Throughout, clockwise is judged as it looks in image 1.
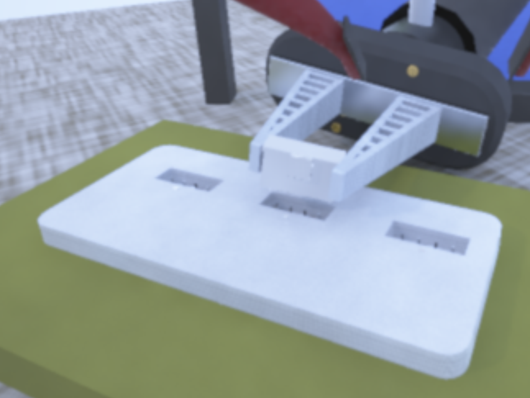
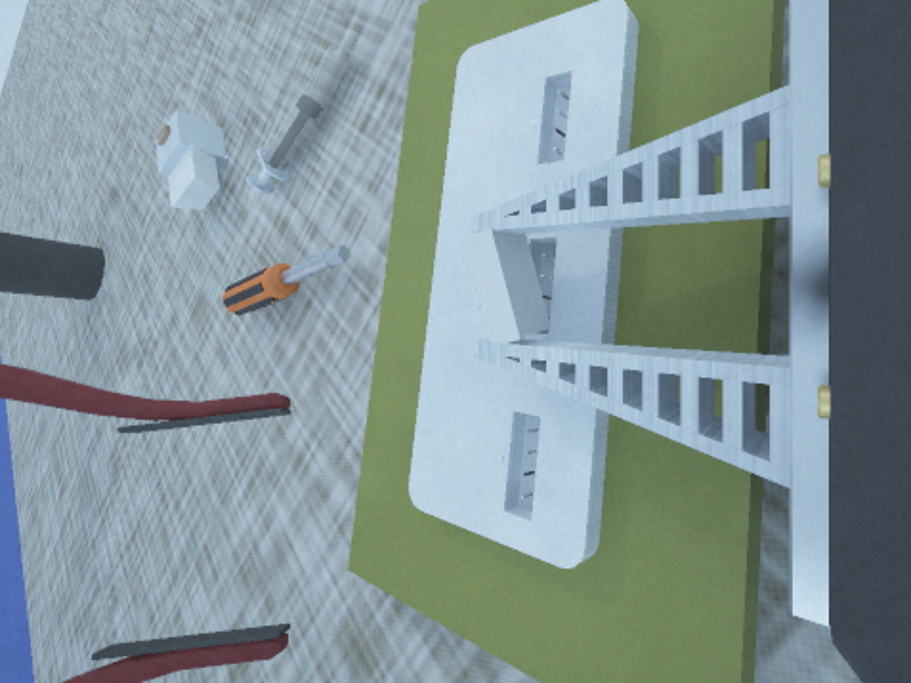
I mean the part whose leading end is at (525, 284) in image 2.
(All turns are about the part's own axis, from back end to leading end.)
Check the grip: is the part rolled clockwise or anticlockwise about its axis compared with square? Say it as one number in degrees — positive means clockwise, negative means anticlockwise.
-15
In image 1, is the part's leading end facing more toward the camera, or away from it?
away
